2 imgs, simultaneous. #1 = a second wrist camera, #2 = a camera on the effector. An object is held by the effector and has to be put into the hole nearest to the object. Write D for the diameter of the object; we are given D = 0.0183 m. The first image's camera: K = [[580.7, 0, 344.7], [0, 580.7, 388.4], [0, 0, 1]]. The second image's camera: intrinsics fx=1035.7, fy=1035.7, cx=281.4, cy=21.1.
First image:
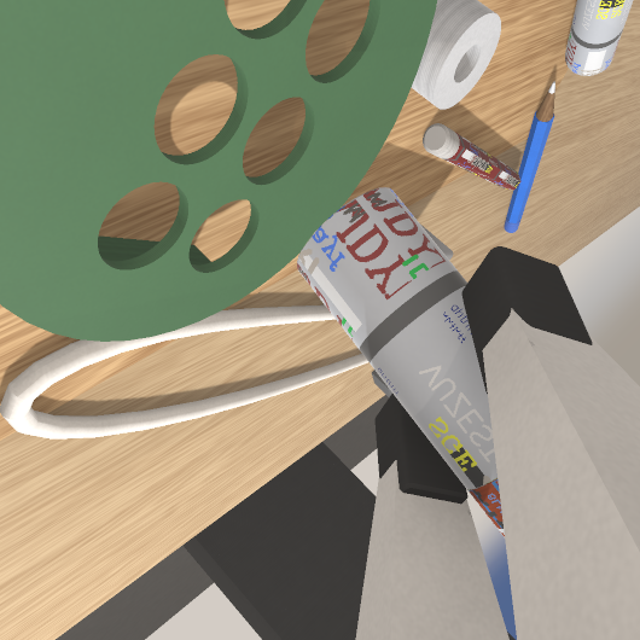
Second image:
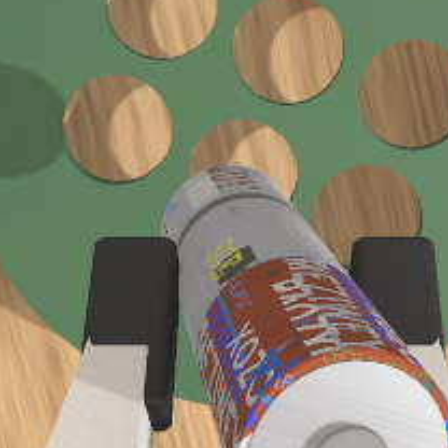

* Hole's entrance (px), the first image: (203, 113)
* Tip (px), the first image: (344, 230)
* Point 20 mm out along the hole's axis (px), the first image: (284, 185)
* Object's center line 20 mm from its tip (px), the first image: (426, 334)
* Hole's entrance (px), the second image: (242, 174)
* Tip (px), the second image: (226, 228)
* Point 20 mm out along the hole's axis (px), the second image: (237, 204)
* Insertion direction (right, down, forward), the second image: [-0.01, -0.08, 1.00]
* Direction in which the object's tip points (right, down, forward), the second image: [-0.20, -0.09, 0.98]
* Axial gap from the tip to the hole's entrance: 33 mm
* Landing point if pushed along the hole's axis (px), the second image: (235, 174)
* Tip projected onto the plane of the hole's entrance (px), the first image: (204, 106)
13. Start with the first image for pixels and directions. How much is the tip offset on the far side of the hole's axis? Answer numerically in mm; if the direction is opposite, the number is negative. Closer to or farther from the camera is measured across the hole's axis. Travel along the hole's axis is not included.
-1
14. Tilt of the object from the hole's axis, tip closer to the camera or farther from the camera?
Closer
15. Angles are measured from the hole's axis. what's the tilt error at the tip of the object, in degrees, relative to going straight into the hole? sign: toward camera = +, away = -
+6°
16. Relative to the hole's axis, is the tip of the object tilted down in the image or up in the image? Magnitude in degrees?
10 degrees up
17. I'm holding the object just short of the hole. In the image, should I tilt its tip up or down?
Down
